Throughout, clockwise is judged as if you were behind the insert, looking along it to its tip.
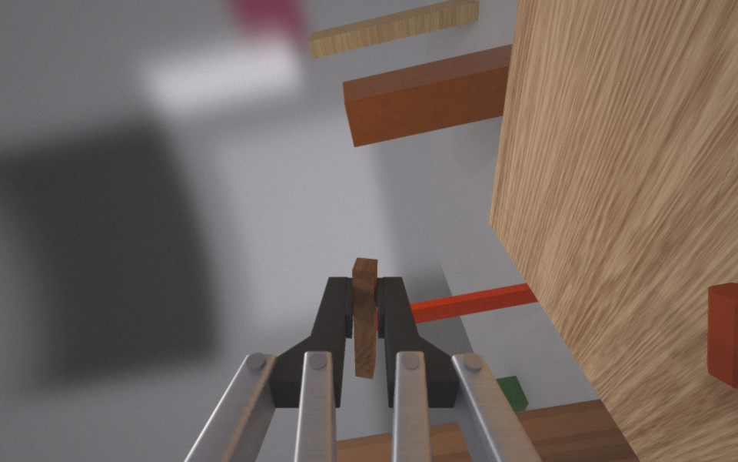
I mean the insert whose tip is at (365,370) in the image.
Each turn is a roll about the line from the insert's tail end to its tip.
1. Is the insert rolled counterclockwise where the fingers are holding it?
no
